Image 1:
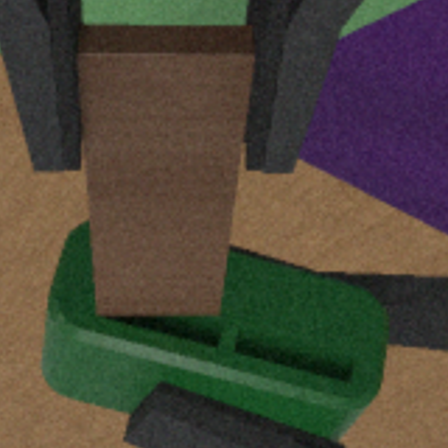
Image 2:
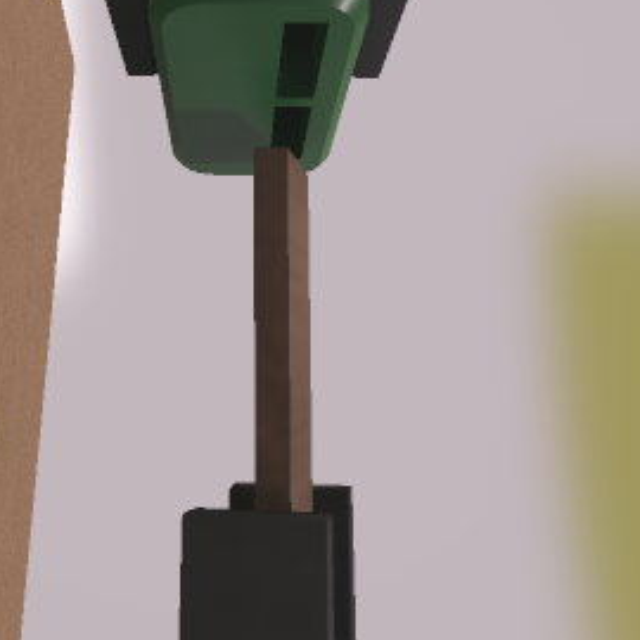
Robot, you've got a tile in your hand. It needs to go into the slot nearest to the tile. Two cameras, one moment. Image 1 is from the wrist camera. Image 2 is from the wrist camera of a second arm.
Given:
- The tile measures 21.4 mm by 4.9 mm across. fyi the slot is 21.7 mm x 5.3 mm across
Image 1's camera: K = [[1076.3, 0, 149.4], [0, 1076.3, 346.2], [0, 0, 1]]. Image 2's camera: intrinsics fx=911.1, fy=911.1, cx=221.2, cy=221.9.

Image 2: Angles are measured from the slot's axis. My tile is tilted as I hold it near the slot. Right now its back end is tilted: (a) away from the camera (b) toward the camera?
a
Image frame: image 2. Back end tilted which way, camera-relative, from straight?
Away from the camera.
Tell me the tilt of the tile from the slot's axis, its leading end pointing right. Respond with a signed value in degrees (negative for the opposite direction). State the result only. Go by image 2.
0
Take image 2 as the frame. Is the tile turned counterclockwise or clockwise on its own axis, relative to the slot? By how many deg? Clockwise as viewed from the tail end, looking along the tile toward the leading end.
Counterclockwise, 13 degrees
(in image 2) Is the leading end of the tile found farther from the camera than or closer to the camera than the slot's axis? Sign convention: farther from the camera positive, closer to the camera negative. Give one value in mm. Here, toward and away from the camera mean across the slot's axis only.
+1.5
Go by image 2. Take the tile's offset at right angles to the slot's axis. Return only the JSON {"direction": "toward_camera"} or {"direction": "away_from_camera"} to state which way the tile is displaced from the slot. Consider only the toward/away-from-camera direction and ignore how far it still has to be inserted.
{"direction": "away_from_camera"}
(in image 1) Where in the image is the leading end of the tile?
(158,303)
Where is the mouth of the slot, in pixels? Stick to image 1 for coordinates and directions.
(162,320)
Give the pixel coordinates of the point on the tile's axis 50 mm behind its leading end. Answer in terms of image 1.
(163,124)
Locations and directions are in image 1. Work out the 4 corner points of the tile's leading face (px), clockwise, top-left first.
(97,290), (218,291), (219,315), (97,315)
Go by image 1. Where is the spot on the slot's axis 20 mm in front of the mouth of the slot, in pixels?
(180,264)
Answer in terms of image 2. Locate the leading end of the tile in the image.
(282,162)
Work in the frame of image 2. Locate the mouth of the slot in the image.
(288,134)
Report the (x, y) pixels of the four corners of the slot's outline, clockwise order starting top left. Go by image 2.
(274,106), (312,106), (301,159), (269,158)
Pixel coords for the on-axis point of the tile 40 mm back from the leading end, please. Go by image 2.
(285,427)
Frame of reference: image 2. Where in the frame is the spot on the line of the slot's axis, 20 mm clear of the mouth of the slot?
(289,260)
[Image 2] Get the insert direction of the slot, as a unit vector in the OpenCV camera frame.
[0.01, -0.96, 0.28]
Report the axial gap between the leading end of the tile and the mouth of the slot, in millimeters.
4.0 mm
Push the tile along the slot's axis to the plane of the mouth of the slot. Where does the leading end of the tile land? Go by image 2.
(282,138)
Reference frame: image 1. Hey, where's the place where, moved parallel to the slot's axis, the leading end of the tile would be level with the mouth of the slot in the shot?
(154,313)
